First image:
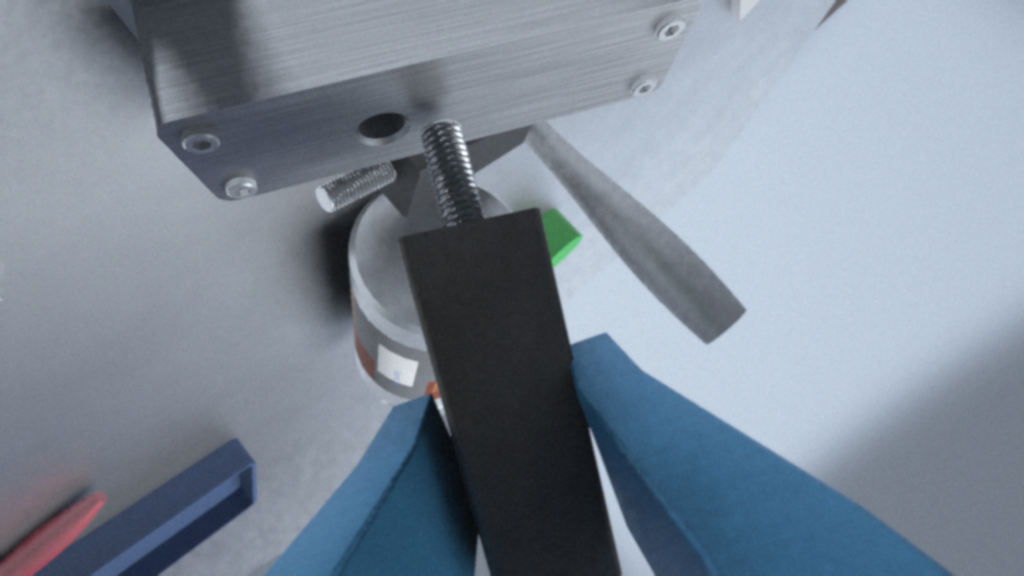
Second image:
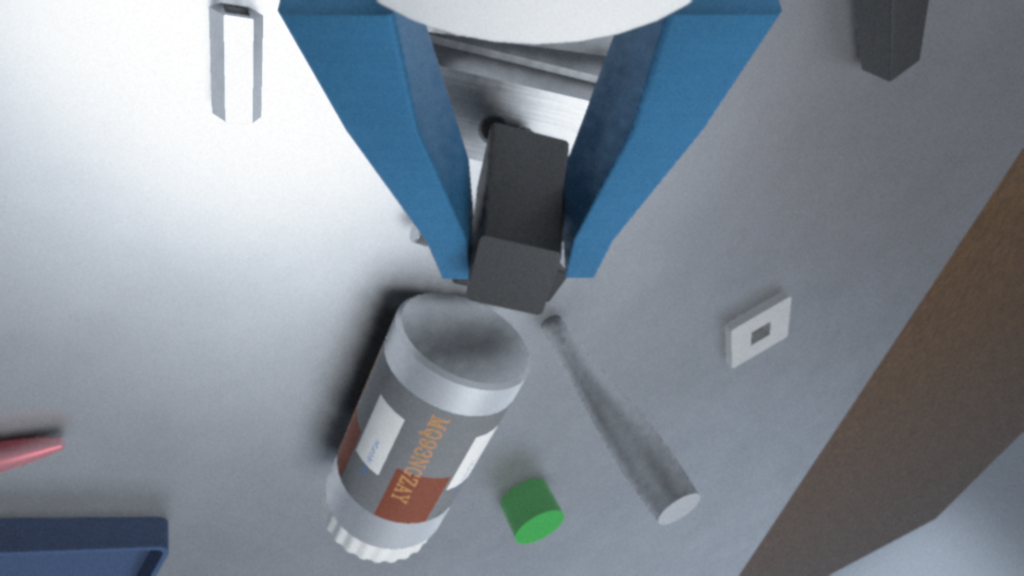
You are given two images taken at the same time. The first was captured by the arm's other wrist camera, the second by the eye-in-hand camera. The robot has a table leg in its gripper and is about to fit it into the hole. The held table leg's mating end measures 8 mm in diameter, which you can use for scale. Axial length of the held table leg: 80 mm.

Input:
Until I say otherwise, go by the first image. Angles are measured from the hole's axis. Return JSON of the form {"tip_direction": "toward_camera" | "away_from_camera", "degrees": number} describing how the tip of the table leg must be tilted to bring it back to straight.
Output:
{"tip_direction": "away_from_camera", "degrees": 2}

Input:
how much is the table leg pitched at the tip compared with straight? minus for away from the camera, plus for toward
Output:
+2°

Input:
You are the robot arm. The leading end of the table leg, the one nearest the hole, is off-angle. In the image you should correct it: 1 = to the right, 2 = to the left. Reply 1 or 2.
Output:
2

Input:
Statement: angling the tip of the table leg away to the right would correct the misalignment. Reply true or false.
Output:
false

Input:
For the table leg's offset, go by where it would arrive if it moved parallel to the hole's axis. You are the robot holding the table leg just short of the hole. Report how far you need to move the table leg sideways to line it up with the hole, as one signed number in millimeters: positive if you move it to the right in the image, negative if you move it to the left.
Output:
-10.1 mm

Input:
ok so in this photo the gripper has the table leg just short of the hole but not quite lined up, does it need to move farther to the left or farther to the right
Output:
farther to the left
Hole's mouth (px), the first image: (383, 129)
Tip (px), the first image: (440, 130)
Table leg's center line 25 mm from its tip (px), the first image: (472, 255)
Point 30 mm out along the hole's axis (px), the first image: (427, 275)
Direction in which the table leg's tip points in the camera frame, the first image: [-0.25, -0.94, 0.22]
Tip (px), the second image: (524, 137)
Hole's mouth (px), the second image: (493, 130)
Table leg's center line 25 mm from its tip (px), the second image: (521, 170)
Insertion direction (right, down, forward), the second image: [-0.02, -0.59, 0.81]
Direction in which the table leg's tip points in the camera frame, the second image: [0.05, -0.60, 0.80]
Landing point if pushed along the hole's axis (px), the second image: (523, 133)
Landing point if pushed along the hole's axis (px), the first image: (434, 112)

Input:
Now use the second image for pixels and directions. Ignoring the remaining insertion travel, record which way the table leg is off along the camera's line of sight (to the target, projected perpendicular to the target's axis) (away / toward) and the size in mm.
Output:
Away, 1.4 mm

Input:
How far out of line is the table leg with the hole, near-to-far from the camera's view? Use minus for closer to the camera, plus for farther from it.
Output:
+1.4 mm
